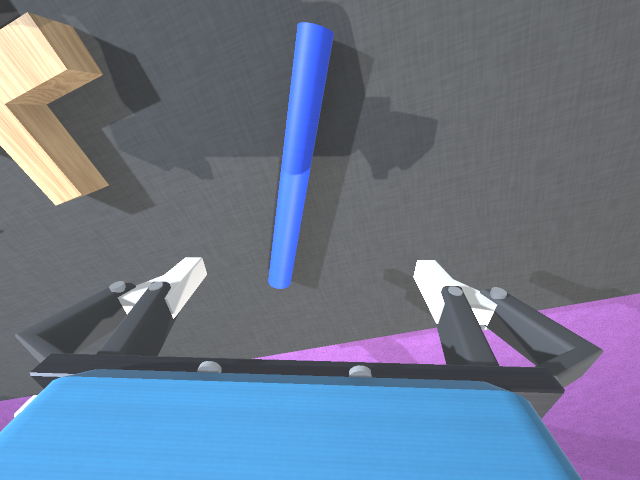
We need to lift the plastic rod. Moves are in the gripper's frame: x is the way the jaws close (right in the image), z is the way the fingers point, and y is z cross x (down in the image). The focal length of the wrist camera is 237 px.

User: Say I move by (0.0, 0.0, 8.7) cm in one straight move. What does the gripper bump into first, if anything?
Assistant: The table

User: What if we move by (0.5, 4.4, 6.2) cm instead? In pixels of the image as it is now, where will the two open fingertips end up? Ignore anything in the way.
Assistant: (260, 266) and (386, 268)

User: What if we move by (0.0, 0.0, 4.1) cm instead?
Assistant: (235, 228) and (394, 229)

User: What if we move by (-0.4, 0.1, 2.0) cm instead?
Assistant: (214, 247) and (395, 249)

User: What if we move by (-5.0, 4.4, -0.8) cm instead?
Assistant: (127, 340) and (308, 344)

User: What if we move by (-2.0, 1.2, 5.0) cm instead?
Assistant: (214, 238) and (358, 239)

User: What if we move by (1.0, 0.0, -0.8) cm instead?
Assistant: (218, 277) and (445, 281)

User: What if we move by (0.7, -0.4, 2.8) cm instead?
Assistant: (237, 232) and (413, 233)

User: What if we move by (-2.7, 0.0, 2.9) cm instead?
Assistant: (183, 237) and (352, 238)
